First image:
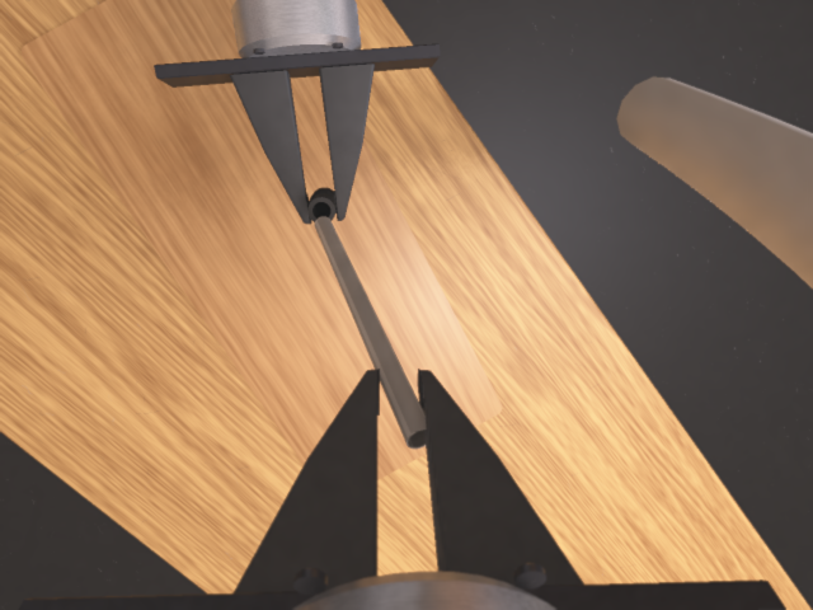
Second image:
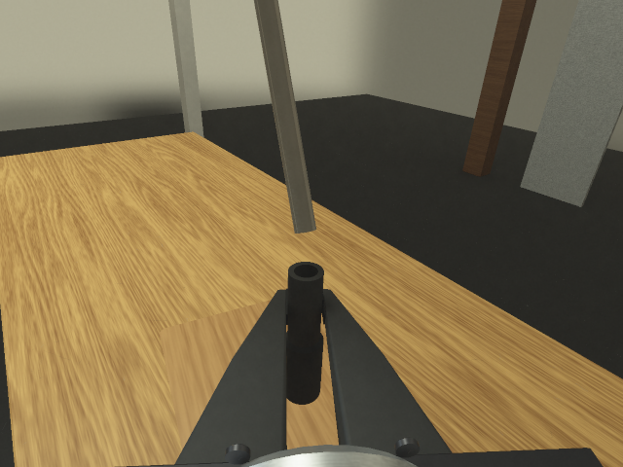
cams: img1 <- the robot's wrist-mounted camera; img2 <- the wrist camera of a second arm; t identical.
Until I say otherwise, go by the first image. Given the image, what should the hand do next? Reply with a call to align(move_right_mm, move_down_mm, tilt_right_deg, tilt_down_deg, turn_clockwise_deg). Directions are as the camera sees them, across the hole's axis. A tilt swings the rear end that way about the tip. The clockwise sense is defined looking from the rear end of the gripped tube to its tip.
align(-0.8, -4.7, -12, -20, 0)
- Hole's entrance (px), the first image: x=321, y=211
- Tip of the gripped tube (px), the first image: x=323, y=224
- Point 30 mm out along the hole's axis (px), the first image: x=319, y=218
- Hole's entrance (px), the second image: x=306, y=270
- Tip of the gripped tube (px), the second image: x=305, y=231
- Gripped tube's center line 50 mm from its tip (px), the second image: x=281, y=88
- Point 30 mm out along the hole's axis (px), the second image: x=308, y=194
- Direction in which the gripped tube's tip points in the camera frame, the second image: [0.17, 0.98, 0.13]
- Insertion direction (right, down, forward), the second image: [-0.04, 0.89, 0.46]
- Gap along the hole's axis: 13.9 mm
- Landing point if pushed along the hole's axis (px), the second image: x=304, y=264
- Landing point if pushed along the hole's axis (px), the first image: x=323, y=220
